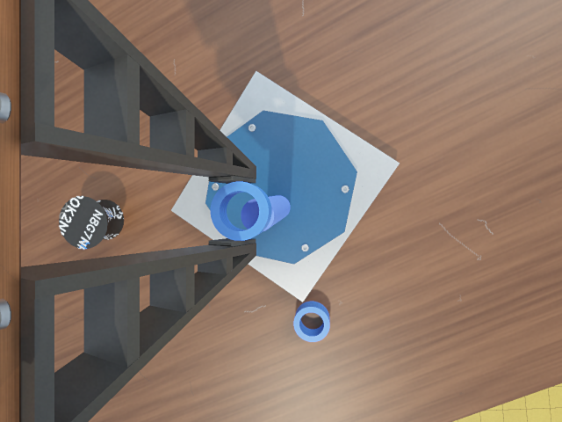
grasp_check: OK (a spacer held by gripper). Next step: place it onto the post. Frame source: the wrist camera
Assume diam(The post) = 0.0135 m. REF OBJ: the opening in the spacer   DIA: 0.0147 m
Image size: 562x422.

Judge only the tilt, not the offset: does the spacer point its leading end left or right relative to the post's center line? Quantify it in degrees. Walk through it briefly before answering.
Leading end at (244, 210)
10 mm back along its center line: (239, 211)
If it were straight, that would be at (238, 212)
The difference has a component of 1.1 px right
At about 2.68 px/mm, that's 1.1 / 2.68 = 0.4 mm
Its tail end leans asin(0.4 / 10) = 2° that way, so its leading end points left
=> left, 2°
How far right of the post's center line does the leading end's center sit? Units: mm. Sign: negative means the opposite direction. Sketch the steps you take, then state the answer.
Leading end at (244, 210), post at (257, 215)
Gap along the axis ≈ 1.8 mm
Pushed straight on, it lands at (245, 210)
Its miss has a component of 11.5 px left
Scale that way ≈ 2.47 px/mm
Offset = 11.5 / 2.47 = 4.7 mm
=> -4.7
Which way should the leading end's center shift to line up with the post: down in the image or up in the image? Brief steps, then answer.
Leading end at (244, 210), post at (257, 215)
Gap along the axis ≈ 1.8 mm
Pushed straight on, it lands at (245, 210)
Its miss has a component of 4.9 px up in the image
Scale that way ≈ 2.51 px/mm
Offset = 4.9 / 2.51 = 2.0 mm
=> down
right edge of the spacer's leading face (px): (271, 211)
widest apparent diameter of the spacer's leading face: 55 px
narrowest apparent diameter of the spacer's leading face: 53 px
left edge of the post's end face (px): (240, 215)
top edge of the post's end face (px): (257, 198)
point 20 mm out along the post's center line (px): (245, 220)
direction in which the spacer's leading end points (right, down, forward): [0.09, -0.01, 1.00]
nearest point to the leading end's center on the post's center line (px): (256, 215)
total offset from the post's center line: 5.1 mm
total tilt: 4°
